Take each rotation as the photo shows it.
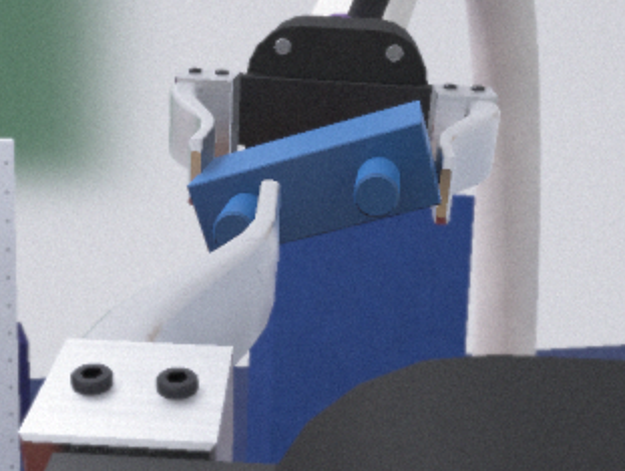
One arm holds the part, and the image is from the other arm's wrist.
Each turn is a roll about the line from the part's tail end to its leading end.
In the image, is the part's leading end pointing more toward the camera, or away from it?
toward
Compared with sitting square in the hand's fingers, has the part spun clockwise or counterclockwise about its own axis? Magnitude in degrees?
20 degrees counterclockwise
